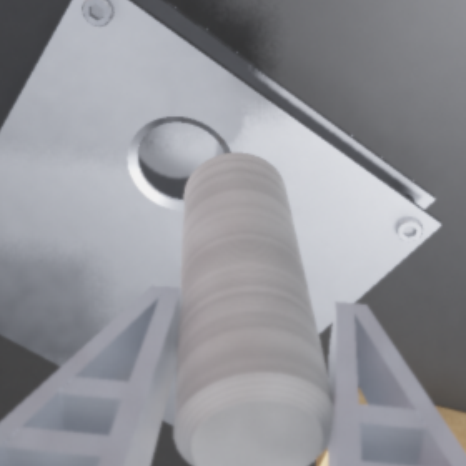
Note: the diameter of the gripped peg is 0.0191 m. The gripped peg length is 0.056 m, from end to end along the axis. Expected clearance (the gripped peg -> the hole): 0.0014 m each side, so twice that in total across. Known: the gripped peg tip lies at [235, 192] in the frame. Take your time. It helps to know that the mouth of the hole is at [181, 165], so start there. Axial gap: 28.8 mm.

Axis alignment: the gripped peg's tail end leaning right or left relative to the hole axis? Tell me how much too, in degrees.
9.5 degrees right

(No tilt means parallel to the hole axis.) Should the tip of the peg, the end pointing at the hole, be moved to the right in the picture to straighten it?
Yes

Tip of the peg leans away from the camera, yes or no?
Yes

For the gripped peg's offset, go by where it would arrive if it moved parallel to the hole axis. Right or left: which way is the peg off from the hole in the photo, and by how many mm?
Right, 12.5 mm

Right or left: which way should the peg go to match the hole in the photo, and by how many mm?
Left, 12.5 mm

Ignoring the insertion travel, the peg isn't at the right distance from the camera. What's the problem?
It's too close to the camera.
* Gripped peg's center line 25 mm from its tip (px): [242, 275]
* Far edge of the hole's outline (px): [169, 201]
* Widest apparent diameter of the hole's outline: 93 px
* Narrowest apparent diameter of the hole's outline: 77 px
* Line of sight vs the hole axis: 31.9 degrees
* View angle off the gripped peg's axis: 31.3 degrees
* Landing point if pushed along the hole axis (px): [251, 126]
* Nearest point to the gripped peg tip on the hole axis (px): [151, 235]
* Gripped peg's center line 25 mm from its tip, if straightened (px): [214, 276]
